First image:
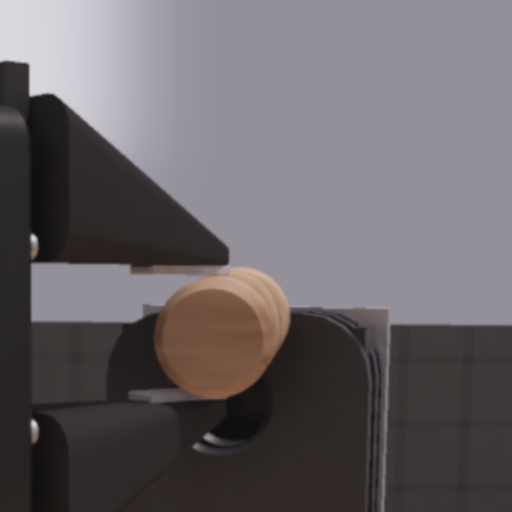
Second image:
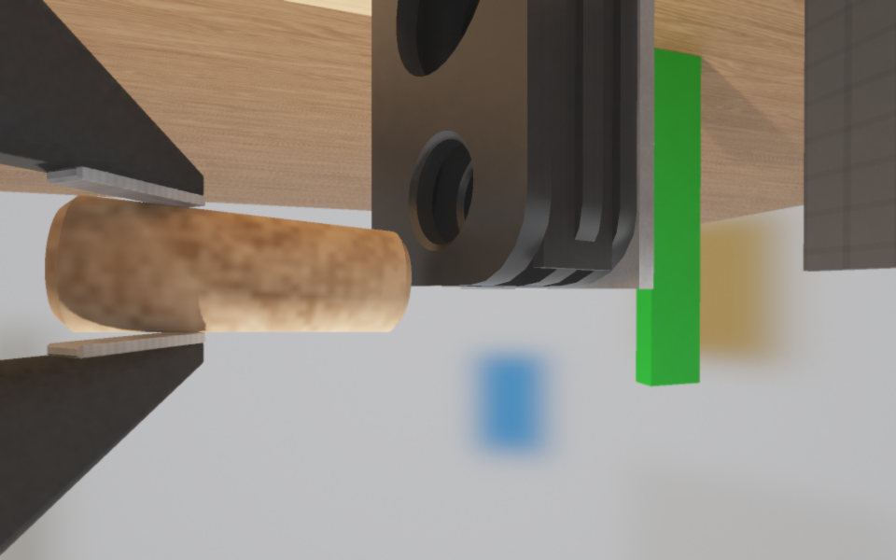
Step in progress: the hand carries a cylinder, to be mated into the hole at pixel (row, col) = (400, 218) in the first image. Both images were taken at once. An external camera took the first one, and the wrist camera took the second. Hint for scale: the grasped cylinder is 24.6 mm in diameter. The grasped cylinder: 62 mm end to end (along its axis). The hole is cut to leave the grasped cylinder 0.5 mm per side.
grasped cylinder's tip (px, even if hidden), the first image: (240, 316)
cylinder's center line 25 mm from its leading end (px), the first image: (230, 324)
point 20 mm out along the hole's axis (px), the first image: (199, 407)
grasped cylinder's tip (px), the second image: (395, 282)
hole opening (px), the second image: (437, 192)
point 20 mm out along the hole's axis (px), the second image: (359, 179)
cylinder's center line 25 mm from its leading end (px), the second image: (287, 275)
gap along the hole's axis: 7.7 mm
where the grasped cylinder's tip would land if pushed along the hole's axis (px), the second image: (422, 282)
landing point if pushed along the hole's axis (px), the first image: (247, 315)
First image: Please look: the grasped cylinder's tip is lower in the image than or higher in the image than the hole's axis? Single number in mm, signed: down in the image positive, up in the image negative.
-21.9
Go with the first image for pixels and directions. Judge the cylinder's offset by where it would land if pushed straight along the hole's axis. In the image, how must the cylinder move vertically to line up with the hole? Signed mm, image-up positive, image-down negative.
-21.9 mm
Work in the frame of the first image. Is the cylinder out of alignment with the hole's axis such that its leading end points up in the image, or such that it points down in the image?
up
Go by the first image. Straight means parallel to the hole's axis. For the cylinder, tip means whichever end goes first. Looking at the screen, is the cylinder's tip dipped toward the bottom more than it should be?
No
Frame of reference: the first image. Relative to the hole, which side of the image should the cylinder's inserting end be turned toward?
Right
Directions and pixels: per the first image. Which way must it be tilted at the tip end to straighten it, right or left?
right
